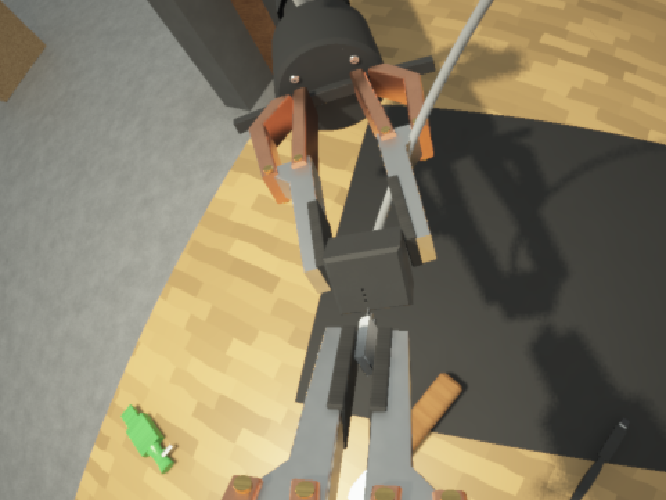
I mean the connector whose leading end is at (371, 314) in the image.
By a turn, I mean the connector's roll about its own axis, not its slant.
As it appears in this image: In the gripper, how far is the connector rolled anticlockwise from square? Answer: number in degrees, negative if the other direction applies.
26
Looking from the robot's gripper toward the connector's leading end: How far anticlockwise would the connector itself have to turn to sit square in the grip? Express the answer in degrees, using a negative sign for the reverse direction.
-26
